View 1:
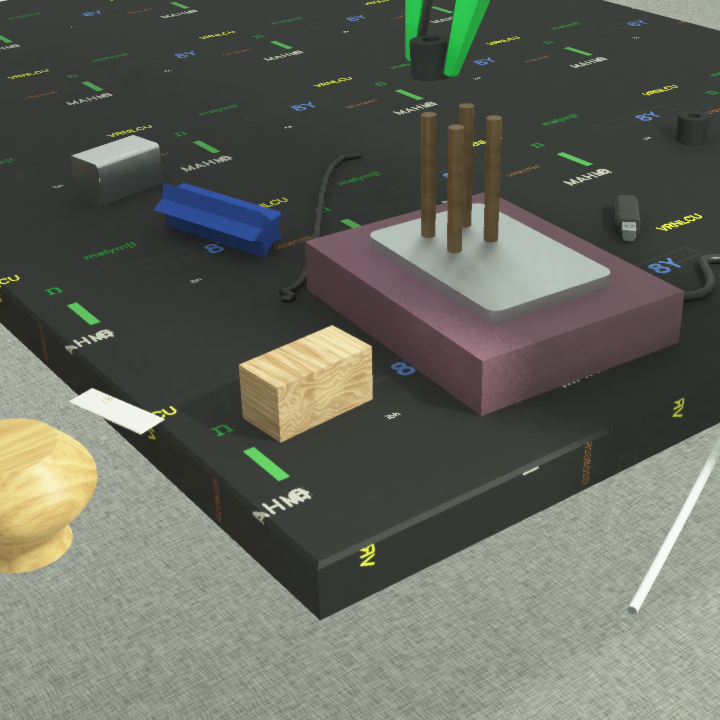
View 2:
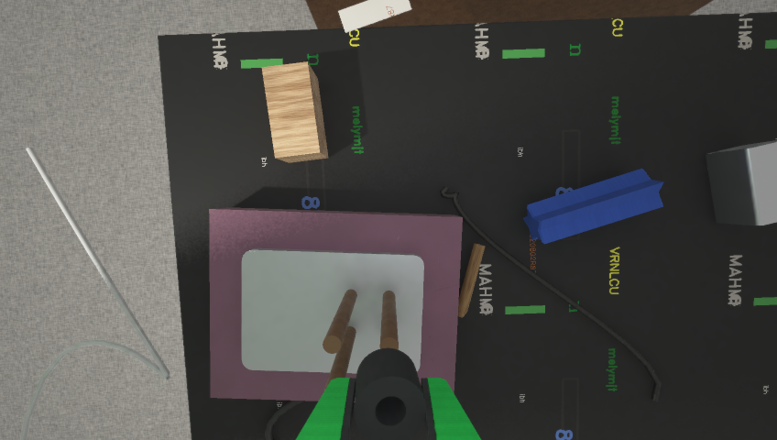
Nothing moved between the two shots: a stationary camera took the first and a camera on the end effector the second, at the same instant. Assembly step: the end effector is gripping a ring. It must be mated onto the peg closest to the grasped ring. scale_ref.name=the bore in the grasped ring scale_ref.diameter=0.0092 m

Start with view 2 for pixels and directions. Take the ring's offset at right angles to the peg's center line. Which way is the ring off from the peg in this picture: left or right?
left
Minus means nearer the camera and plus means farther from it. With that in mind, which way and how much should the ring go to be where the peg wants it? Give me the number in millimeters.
-1 mm
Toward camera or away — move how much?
1 mm toward the camera.
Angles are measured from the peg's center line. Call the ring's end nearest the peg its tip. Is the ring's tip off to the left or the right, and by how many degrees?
The left, 4°
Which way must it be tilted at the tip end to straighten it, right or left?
right
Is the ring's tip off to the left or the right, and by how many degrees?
The left, 4°
